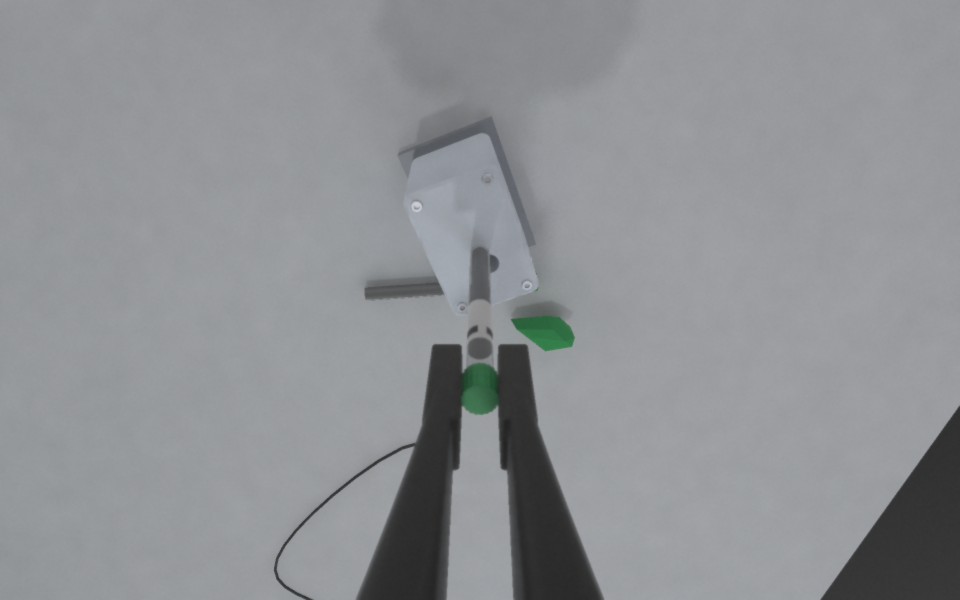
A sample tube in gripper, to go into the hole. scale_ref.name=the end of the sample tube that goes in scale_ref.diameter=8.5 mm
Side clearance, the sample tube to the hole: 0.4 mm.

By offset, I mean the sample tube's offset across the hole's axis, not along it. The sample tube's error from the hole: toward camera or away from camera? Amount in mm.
Toward camera, 6.9 mm.
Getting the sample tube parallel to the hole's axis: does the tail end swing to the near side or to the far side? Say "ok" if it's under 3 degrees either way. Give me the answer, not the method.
ok
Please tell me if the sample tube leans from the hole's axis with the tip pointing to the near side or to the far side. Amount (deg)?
0 degrees
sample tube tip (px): (480, 253)
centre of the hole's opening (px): (488, 263)
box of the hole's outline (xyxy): [478, 254, 499, 273]
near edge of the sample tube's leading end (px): (478, 245)
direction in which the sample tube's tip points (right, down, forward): [0.00, -0.49, 0.87]
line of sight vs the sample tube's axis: 24 degrees
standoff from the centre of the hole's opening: 2.3 mm
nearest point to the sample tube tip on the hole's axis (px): (489, 266)
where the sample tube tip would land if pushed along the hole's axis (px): (479, 250)
